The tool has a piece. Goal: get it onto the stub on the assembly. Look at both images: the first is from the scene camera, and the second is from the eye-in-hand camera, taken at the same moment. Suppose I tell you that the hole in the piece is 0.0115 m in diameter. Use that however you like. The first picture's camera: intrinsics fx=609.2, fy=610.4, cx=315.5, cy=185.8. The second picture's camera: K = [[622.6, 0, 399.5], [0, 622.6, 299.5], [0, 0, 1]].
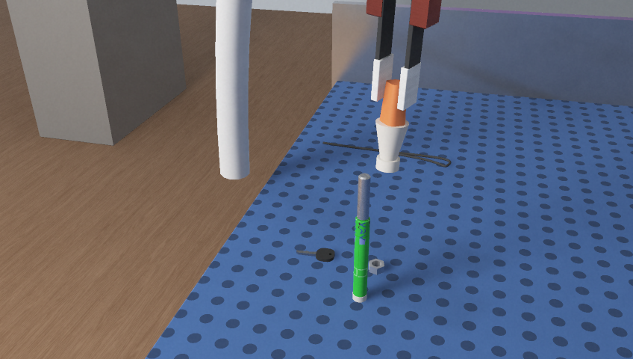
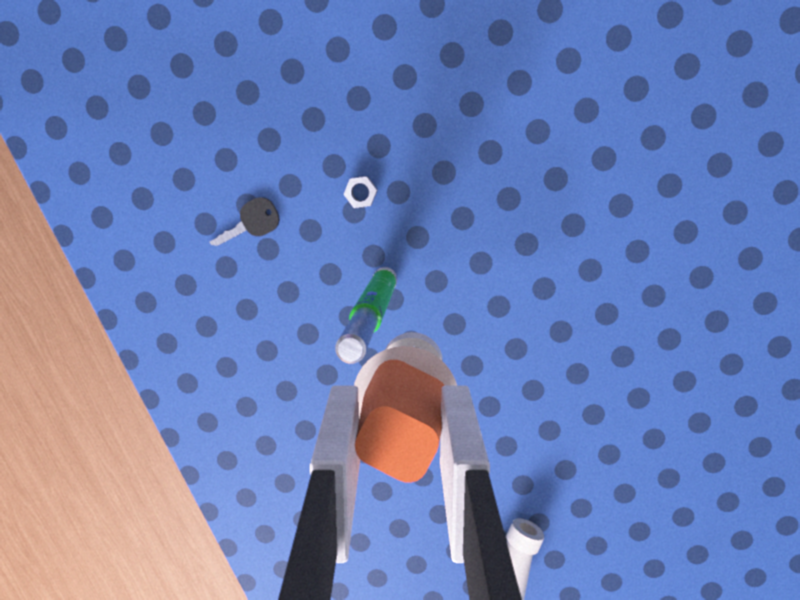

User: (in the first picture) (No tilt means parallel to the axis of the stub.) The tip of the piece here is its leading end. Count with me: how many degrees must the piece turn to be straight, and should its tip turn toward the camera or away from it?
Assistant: 4 degrees, away from the camera.
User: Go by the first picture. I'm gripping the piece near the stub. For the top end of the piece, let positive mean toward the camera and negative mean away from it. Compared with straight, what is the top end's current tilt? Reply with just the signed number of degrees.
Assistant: -4
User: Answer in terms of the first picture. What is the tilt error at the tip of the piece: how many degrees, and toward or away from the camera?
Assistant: 4° toward the camera
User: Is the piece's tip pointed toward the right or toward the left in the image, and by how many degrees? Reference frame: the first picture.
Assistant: Toward the left, 3°
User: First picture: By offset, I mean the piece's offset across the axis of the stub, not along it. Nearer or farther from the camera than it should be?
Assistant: nearer
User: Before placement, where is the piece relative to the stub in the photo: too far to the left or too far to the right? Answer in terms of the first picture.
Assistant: It's too far to the right.
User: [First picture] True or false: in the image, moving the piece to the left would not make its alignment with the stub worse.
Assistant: True
